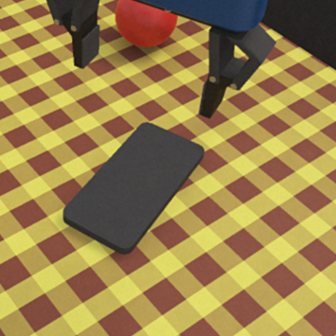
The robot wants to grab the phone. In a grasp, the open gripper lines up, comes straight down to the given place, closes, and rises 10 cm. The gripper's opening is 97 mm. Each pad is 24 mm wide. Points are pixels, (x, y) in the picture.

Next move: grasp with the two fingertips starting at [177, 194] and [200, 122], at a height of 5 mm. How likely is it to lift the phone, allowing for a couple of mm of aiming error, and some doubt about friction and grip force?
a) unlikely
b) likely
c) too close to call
a
